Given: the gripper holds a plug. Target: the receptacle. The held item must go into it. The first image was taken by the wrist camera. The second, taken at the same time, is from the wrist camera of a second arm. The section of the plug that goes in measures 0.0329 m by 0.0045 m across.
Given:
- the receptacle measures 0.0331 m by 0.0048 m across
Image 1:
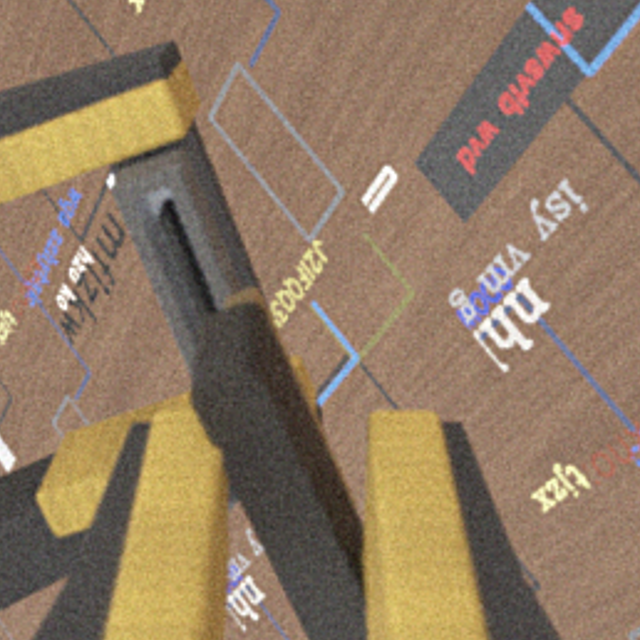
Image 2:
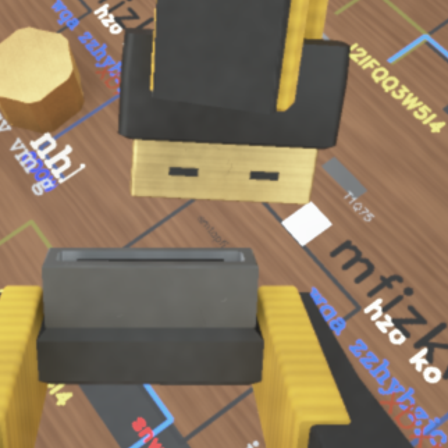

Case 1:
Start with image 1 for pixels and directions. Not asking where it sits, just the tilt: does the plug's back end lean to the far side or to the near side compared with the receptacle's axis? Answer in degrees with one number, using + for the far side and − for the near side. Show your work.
Leading end at (292, 404)
20 mm back along its center line: (292, 487)
If it were straight, that would be at (297, 474)
The difference has a component of 13.0 px to the far side
At about 8.26 px/mm, that's 13.0 / 8.26 = 1.6 mm
Its back end leans asin(1.6 / 20) = 5° that way, so its leading end points to the near side
=> 5

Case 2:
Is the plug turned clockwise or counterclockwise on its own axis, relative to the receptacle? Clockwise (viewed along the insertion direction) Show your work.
Across its leading end, its midline runs from (276, 410) to (309, 398)
Matched to the receptacle, that would run from (275, 410) to (310, 399)
So it's rolled about 2° counterclockwise
=> Counterclockwise

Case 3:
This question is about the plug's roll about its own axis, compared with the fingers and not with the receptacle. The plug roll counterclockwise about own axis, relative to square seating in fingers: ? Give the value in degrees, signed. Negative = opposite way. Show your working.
Across its leading end, its midline runs from (276, 410) to (309, 398)
Square in the fingers, that would run from (274, 404) to (311, 404)
So it's rolled about 22° counterclockwise
=> 22

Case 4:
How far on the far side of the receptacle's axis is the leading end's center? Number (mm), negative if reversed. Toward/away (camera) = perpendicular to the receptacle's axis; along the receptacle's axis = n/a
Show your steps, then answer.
Image 1: leading end at (292, 404), receptacle at (200, 312)
Image 2: leading end at (219, 196), receptacle at (150, 256)
Let g be the gap along the axis, d the offset away from image 1's camera, and s the offset to the right in image 1
s ≈ 11.8 mm
In image 1 it looks 9.8 mm out along the axis: 0.32 g + 0.94 d - 0.11 s = 9.8
In image 2 it looks 10.9 mm out along the axis: 0.93 g - 0.14 d + 0.34 s = 10.9
Solving: g = 8.7 mm, d = 8.8 mm
=> 8.8

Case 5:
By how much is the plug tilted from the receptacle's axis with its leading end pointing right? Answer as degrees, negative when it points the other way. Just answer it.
2
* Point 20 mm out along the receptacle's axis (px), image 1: (193, 368)
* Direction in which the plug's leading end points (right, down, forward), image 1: [-0.01, -0.41, 0.91]
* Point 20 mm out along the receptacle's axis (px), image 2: (150, 145)
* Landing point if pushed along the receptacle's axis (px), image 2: (217, 241)
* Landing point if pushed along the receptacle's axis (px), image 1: (291, 379)
